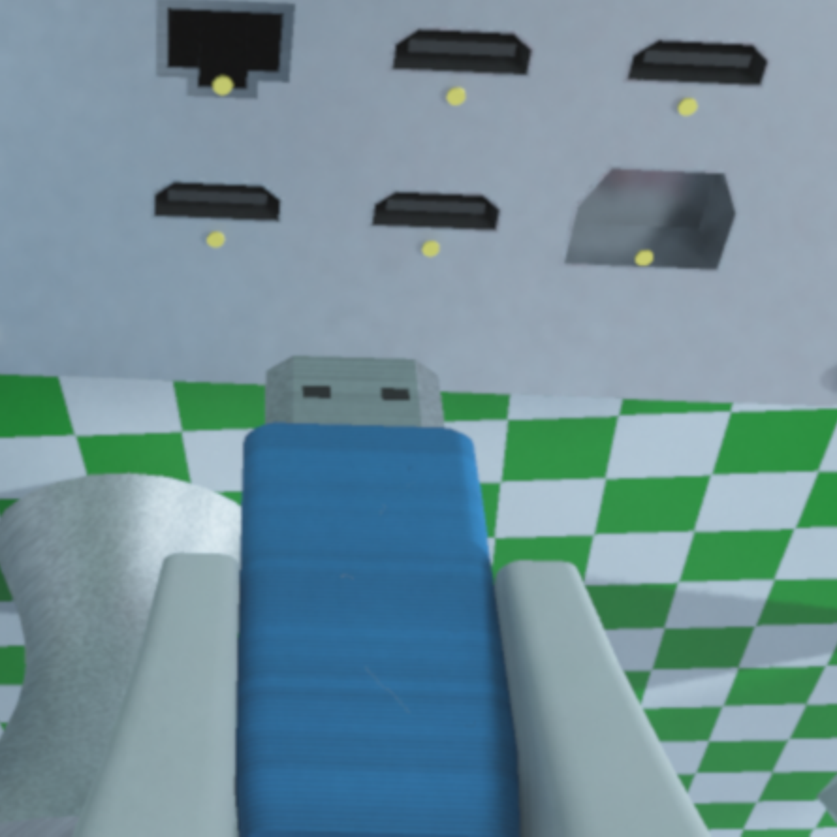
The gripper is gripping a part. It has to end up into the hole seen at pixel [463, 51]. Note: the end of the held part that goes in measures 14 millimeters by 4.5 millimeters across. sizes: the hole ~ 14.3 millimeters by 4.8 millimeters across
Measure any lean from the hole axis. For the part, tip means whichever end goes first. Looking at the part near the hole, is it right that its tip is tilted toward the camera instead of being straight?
Yes
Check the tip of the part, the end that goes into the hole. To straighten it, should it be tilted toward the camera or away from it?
Away from it
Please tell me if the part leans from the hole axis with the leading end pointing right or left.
Right
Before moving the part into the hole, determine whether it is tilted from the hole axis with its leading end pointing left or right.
Right
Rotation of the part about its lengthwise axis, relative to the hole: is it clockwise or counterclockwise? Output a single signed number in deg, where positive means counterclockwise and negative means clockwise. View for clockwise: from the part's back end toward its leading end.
2
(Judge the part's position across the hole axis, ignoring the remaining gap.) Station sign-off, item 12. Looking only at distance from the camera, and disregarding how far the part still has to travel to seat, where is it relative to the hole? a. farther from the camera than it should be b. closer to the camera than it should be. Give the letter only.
a
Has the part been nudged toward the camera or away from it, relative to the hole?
Away from it
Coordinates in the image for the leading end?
[351, 374]
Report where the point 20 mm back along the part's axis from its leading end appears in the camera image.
[362, 574]
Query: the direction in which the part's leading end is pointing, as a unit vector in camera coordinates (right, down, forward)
[0.02, -0.66, 0.75]
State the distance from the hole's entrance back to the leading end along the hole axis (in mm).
44.3 mm
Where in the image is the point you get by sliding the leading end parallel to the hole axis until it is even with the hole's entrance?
[328, 99]
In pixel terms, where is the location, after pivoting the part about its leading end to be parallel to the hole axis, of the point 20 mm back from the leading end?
[368, 564]
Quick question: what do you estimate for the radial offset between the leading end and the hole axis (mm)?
15.1 mm
